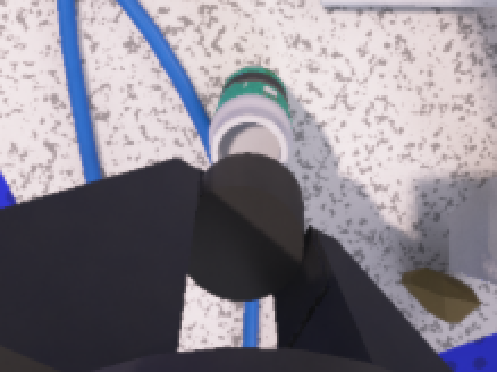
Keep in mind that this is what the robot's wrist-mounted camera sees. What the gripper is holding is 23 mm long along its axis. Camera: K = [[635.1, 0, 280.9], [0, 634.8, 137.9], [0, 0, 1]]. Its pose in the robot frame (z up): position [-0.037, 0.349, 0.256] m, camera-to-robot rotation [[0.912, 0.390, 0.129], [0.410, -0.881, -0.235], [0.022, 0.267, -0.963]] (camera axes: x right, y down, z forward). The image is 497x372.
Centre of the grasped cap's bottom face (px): (248, 204)
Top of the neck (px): (249, 153)
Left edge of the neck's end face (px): (211, 150)
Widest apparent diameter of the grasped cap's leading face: 110 px
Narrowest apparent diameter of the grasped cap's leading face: 101 px
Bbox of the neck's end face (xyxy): [211, 117, 286, 188]
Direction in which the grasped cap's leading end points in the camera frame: [0.04, -0.28, 0.96]
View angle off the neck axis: 16.9°
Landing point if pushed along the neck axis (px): (251, 163)
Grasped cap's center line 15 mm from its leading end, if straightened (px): (247, 229)
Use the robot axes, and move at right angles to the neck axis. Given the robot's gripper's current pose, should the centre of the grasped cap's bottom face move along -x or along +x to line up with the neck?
-x
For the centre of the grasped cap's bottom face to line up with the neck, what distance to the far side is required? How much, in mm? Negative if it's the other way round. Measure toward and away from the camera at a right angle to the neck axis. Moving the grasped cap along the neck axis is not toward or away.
-3.2
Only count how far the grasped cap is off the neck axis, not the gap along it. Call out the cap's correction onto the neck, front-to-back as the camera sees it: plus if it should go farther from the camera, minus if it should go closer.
-3.2 mm
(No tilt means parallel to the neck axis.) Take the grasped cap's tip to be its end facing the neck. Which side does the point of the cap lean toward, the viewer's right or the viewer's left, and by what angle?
The viewer's right, 3.2°
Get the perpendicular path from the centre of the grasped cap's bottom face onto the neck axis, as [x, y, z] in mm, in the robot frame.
[-2.0, 2.7, 0.0]
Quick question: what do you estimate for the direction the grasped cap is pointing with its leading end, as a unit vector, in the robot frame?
[0.05, 0.04, -1.00]
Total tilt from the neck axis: 3.4°
